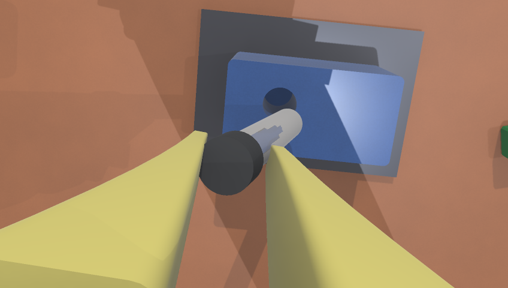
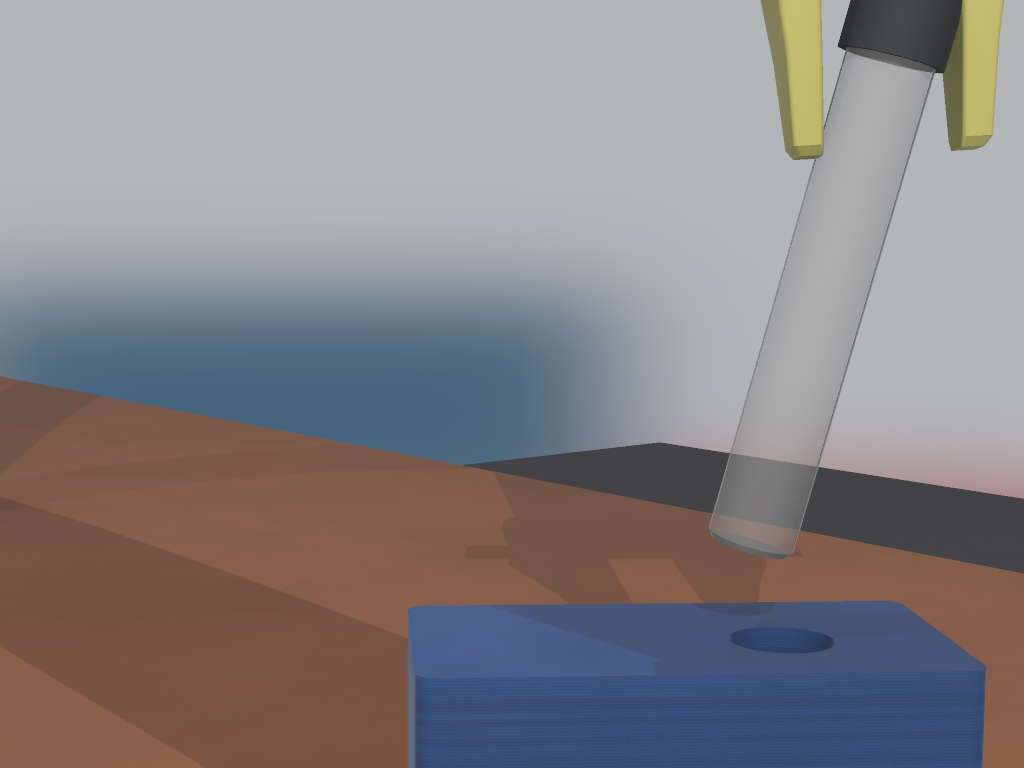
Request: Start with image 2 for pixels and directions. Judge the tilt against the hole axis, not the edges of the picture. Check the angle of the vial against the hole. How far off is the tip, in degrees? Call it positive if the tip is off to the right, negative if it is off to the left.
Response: -14°
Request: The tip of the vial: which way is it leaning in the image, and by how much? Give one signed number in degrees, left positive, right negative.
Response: 14°
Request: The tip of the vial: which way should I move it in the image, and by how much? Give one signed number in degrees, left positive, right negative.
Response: -14°
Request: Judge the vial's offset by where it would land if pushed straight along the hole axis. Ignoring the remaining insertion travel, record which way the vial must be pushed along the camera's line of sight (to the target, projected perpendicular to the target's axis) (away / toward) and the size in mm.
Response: Toward, 4.7 mm
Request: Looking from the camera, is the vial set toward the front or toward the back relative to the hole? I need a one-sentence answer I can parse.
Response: It is set toward the back.
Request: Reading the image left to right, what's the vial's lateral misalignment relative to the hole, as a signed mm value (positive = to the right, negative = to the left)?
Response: -5.3 mm
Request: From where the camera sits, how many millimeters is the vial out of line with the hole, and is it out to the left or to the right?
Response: 5.3 mm, to the left
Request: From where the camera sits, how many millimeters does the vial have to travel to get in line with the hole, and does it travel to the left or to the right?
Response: 5.3 mm, to the right
